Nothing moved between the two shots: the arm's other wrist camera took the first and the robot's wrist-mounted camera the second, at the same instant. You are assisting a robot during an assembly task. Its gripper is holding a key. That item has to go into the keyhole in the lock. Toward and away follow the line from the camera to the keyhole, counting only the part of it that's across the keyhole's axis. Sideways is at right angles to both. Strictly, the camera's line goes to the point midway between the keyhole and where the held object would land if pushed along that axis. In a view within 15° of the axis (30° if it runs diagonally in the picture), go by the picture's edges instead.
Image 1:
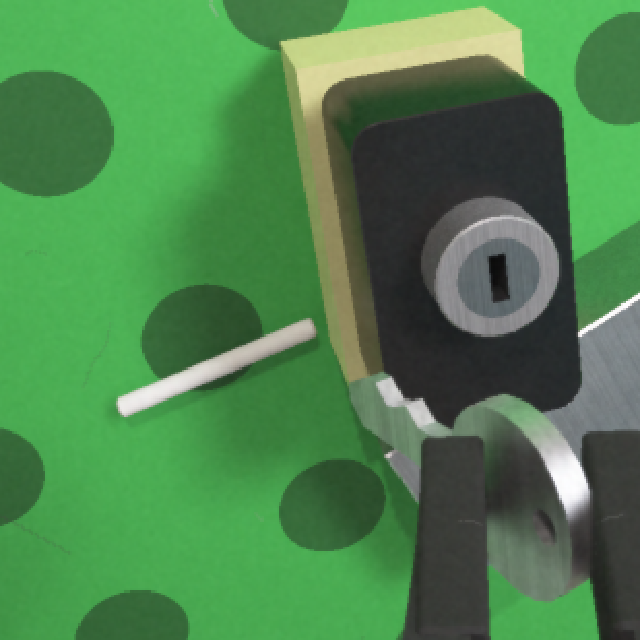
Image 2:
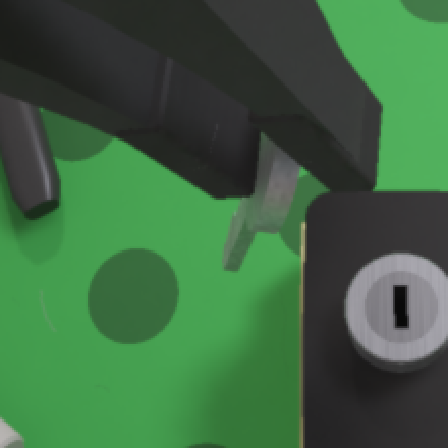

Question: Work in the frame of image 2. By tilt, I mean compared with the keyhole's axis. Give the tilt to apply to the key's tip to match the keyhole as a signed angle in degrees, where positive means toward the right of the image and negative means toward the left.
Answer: +19°
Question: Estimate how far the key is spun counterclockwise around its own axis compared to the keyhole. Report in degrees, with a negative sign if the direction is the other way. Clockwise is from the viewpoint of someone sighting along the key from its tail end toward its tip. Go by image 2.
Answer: -3
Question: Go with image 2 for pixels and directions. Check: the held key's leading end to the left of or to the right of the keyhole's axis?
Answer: Left
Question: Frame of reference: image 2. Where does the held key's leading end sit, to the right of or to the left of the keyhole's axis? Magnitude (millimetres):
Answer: 27 mm left
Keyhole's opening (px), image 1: (498, 278)
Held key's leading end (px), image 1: (357, 388)
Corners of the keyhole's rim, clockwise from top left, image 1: (487, 256), (504, 252), (509, 299), (493, 303)
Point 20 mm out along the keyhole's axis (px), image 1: (540, 332)
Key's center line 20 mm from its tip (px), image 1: (436, 441)
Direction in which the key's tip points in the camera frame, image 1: [-0.56, -0.17, 0.81]
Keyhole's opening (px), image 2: (401, 306)
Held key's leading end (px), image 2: (230, 254)
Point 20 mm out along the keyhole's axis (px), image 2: (401, 276)
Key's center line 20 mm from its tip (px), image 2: (253, 203)
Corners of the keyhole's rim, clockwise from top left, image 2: (393, 284), (408, 284), (409, 328), (393, 329)
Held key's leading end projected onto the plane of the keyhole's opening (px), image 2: (252, 297)
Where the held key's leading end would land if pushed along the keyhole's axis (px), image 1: (324, 305)
